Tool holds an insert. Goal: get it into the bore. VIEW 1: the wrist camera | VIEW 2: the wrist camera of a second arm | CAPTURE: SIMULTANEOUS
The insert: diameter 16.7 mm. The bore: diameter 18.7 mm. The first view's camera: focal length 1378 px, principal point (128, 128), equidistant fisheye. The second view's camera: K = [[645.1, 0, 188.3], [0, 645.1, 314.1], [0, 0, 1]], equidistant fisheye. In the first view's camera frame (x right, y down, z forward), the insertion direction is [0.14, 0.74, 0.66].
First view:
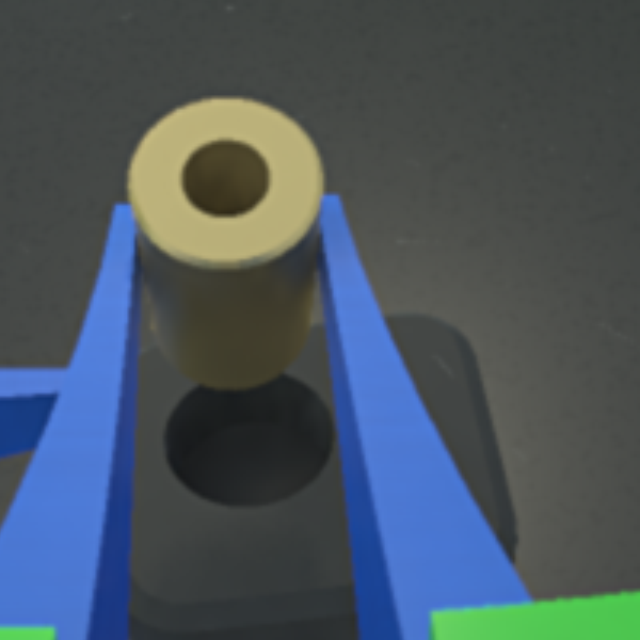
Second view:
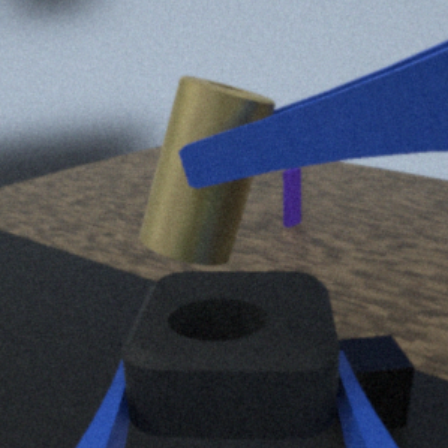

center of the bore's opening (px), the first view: (248, 435)
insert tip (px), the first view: (231, 314)
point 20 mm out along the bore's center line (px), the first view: (234, 318)
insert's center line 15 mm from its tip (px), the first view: (229, 251)
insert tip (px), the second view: (184, 246)
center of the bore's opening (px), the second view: (217, 318)
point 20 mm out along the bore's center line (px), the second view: (213, 215)
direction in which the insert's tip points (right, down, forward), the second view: [-0.25, 0.88, 0.40]
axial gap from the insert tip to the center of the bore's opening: 14.3 mm
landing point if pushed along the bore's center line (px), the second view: (188, 318)
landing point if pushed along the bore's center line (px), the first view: (242, 397)
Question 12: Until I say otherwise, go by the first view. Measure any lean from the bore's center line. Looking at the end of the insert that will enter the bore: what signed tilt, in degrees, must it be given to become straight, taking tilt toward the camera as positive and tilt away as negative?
17°
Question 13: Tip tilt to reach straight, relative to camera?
17° toward the camera.
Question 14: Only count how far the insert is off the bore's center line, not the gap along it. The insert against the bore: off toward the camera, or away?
away
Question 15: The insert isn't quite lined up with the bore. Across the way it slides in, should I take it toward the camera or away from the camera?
toward
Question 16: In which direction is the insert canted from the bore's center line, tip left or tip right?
left
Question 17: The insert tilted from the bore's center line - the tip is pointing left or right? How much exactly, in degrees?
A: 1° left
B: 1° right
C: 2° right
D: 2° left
D
